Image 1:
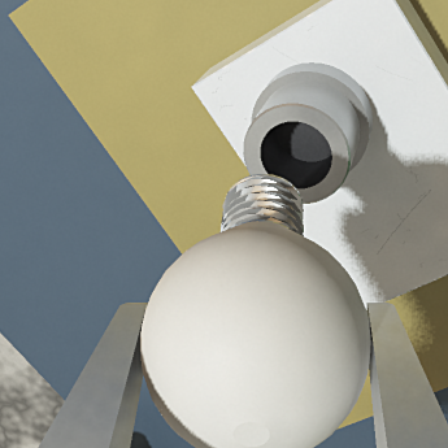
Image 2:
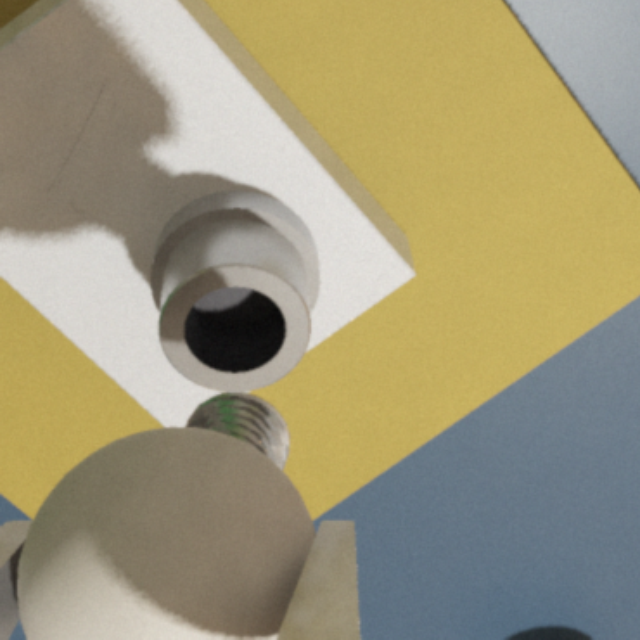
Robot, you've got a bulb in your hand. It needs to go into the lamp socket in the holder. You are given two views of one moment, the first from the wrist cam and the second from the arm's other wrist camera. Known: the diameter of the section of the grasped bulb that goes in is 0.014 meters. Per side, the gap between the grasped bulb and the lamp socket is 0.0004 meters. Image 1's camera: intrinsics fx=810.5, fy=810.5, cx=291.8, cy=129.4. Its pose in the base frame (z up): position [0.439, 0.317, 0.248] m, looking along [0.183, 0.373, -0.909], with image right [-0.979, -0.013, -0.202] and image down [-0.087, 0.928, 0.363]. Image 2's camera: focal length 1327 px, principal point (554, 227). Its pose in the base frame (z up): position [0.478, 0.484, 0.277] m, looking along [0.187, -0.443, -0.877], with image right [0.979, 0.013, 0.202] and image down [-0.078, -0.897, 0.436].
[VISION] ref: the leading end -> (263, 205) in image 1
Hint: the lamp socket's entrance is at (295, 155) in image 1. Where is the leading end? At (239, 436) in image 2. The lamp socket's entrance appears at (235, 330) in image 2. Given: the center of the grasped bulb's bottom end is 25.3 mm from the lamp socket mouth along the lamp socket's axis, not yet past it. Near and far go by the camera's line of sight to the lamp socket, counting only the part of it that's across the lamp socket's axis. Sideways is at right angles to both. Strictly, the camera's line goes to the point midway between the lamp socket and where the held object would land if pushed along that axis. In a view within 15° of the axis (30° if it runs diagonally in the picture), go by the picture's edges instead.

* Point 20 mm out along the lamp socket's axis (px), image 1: (273, 199)
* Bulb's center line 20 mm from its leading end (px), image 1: (259, 282)
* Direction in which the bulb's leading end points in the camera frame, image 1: [0.00, -0.50, 0.87]
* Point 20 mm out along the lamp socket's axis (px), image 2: (234, 405)
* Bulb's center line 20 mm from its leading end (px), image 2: (201, 514)
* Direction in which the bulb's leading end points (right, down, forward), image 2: [0.00, -0.31, 0.95]
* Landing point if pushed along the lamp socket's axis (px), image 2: (240, 338)
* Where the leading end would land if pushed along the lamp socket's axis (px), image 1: (293, 148)
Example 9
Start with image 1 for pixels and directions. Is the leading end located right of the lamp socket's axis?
No
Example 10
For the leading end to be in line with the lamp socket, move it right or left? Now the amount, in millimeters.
Right, 1 mm
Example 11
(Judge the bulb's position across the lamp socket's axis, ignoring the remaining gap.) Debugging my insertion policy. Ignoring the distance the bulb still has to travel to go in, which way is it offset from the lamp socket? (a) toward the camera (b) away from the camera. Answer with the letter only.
a
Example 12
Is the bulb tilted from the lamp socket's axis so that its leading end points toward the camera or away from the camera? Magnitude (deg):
Toward, 3°
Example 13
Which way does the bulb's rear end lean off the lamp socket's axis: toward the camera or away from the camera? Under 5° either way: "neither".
neither
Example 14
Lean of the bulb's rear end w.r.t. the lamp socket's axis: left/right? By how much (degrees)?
Right, 14°
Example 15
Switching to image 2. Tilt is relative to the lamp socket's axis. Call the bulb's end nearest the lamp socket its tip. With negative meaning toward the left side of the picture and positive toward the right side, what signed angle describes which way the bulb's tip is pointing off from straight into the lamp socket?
+12°
